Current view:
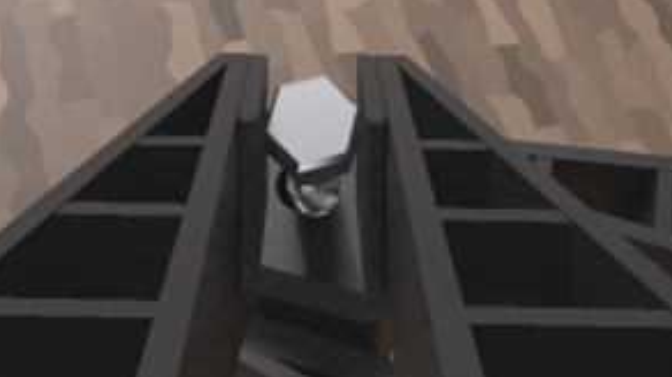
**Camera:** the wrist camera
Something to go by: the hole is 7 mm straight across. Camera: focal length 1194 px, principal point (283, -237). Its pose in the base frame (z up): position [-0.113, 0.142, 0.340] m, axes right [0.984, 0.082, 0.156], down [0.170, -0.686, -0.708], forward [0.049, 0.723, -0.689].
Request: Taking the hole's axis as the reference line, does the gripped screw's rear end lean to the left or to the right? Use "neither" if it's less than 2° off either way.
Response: neither
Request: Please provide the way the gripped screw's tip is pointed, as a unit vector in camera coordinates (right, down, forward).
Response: [0.03, 0.60, 0.80]
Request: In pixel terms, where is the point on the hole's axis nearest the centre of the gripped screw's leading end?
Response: (304, 181)
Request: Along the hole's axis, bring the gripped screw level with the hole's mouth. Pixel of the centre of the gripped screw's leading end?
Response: (314, 194)
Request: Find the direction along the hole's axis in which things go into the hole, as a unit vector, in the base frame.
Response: [0.17, -0.06, -0.98]
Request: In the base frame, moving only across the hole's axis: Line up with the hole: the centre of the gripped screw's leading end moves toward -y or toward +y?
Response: +y
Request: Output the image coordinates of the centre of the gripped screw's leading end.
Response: (314, 190)
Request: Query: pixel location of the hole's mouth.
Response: (304, 185)
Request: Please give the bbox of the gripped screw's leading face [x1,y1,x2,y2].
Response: [290, 166, 339, 215]
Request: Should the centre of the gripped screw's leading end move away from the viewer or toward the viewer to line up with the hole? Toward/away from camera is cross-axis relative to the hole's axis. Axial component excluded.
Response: Away
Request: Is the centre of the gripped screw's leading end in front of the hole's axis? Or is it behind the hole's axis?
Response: In front
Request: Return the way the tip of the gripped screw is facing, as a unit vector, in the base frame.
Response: [0.17, 0.17, -0.97]
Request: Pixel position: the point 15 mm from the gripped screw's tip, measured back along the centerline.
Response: (313, 147)
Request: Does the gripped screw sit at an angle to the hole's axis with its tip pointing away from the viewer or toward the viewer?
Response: Away
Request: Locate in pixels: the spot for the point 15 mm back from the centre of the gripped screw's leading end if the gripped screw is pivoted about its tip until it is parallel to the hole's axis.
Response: (315, 117)
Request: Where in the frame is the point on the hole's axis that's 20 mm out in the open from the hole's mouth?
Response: (304, 85)
